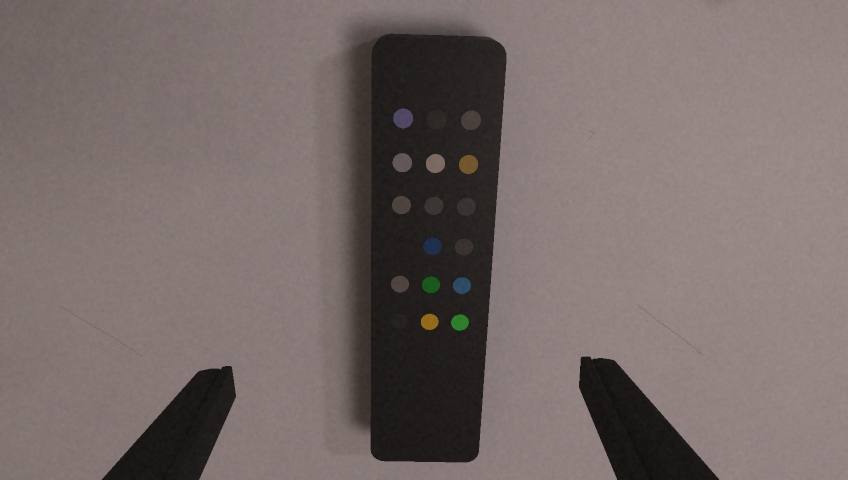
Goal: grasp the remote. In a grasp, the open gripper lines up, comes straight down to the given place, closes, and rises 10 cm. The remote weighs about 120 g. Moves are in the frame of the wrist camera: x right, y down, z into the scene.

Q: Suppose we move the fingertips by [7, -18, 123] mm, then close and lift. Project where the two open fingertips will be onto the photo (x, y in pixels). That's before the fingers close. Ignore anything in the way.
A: [348, 259] and [520, 255]

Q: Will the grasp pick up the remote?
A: No.

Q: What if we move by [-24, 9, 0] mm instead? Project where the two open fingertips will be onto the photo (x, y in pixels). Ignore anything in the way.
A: [105, 428] and [450, 419]
